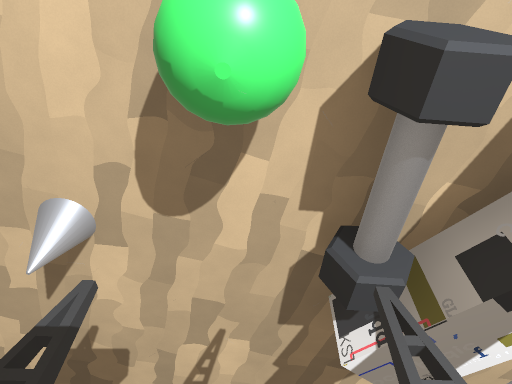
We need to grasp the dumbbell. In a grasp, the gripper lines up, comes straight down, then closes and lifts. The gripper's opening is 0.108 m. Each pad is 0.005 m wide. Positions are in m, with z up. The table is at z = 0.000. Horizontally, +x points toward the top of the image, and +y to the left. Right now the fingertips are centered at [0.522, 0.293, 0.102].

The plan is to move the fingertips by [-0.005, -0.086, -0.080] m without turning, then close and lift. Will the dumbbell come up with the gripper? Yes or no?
Yes

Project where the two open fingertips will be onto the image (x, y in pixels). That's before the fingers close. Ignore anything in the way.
[299, 181] and [485, 185]

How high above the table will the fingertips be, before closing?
0.021 m

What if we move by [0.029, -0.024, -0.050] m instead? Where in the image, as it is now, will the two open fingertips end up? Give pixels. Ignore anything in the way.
[176, 155] and [412, 159]

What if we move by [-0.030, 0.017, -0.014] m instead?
[91, 300] and [318, 305]

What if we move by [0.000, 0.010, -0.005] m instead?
[76, 273] and [344, 279]

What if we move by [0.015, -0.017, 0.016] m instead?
[116, 296] and [451, 303]
